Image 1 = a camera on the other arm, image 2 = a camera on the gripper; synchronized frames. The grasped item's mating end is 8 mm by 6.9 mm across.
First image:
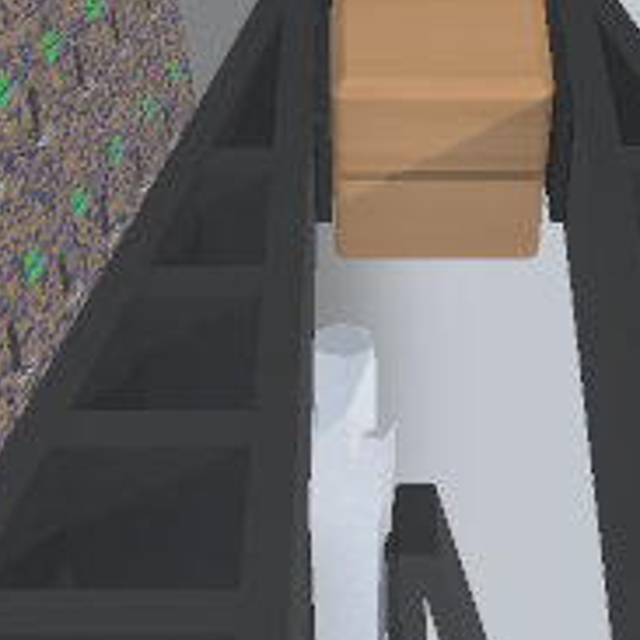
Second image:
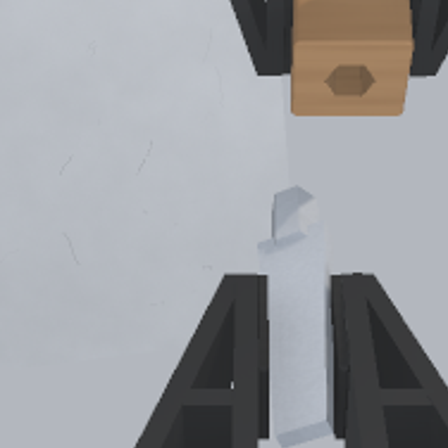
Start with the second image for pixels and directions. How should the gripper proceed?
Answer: Swing the grasped item's back end 21 deg further from the camera, pivoting on its tip. Turn it 23 deg clockwise, as seen from its back end. Move the grasped item 9.9 mm to the right. Then slide it straight in.
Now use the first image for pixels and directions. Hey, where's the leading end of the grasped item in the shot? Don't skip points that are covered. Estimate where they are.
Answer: (342, 339)
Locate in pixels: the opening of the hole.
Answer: (433, 190)
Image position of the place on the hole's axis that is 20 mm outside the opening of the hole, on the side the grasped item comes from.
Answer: (430, 311)
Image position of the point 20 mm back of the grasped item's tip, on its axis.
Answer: (346, 485)
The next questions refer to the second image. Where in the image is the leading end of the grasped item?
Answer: (294, 205)
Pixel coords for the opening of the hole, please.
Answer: (350, 81)
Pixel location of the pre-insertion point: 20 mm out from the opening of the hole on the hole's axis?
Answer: (353, 171)
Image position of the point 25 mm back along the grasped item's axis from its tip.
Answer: (297, 295)
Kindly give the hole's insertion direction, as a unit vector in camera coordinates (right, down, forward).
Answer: [0.04, -0.85, 0.53]
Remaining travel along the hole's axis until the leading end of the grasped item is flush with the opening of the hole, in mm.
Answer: 26.3 mm
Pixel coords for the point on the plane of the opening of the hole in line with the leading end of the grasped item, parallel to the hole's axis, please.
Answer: (293, 85)
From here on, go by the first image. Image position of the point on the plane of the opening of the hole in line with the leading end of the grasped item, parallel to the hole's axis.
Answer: (338, 183)
